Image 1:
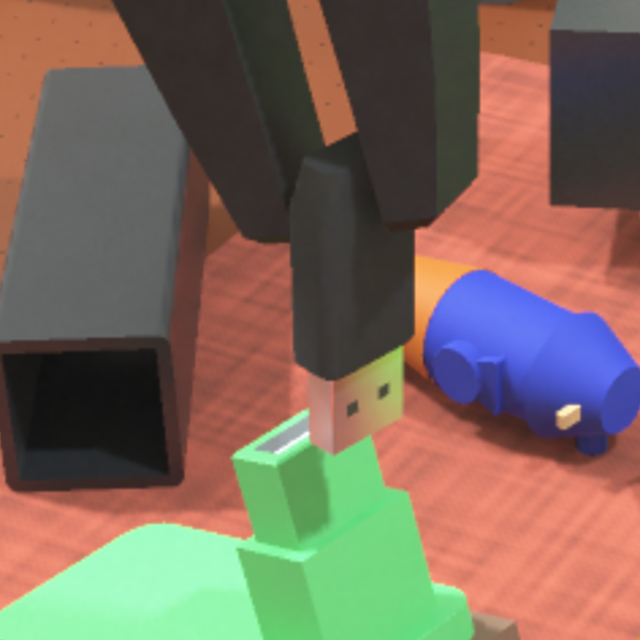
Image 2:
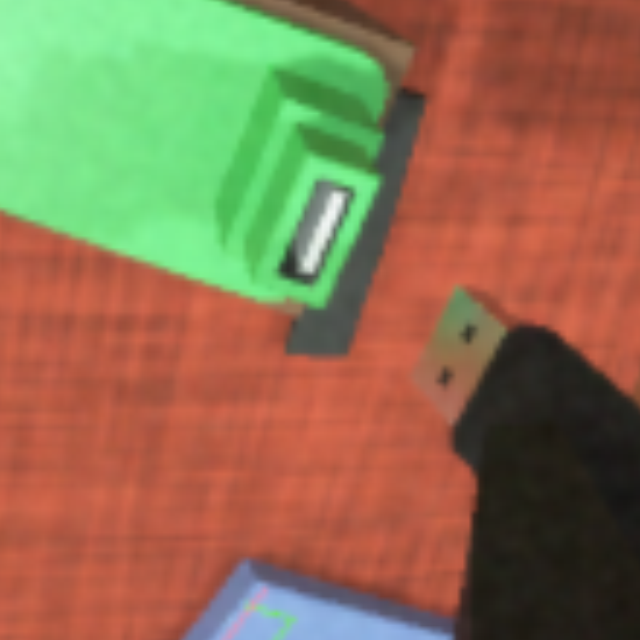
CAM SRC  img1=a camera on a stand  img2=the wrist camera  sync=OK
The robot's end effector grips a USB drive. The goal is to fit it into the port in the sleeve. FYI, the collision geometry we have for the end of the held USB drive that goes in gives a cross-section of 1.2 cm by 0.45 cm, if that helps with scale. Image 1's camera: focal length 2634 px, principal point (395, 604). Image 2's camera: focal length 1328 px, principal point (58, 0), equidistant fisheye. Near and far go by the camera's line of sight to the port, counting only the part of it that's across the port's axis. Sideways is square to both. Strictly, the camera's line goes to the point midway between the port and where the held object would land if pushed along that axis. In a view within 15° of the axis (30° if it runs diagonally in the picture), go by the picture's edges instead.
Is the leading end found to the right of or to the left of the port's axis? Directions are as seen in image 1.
right
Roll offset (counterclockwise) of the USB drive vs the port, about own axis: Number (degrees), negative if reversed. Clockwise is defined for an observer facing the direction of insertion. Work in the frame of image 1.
-3
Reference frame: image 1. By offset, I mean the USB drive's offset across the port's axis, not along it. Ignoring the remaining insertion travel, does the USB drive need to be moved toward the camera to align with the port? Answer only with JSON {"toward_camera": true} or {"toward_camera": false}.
{"toward_camera": false}
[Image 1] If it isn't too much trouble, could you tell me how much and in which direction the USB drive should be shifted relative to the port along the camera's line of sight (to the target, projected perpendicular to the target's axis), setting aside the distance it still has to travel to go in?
16 mm away from the camera
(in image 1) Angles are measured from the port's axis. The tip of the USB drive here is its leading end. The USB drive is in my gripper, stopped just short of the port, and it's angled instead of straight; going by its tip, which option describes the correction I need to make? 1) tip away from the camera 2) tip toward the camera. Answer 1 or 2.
2
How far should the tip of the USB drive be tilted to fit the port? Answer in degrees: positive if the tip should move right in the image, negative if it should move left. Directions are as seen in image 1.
+11°
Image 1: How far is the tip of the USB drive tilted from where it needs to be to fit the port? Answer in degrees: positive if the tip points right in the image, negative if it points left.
-11°
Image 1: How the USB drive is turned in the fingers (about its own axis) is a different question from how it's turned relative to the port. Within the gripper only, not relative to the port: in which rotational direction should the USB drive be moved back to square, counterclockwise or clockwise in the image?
Counterclockwise
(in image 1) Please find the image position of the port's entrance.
(297, 431)
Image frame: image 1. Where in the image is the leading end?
(356, 430)
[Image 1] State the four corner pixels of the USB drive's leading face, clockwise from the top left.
(308, 442), (378, 403), (403, 418), (333, 457)
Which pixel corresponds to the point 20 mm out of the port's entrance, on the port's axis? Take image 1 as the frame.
(258, 290)
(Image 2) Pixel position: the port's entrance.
(316, 233)
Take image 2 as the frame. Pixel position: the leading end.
(447, 334)
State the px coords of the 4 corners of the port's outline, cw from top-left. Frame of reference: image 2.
(317, 175), (358, 189), (314, 288), (274, 275)
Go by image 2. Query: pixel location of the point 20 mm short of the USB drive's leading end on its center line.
(542, 429)
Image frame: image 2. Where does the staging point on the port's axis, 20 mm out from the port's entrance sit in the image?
(341, 305)
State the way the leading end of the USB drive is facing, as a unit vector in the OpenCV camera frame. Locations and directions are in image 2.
[-0.23, -0.27, 0.94]
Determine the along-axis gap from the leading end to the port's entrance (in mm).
5 mm
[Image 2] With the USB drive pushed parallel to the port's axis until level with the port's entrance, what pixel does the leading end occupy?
(438, 316)
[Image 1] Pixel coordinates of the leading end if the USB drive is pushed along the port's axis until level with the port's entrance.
(365, 464)
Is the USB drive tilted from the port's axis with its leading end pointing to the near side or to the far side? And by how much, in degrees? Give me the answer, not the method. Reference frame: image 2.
near side, 13°
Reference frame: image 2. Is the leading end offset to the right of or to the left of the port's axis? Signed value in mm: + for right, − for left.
9
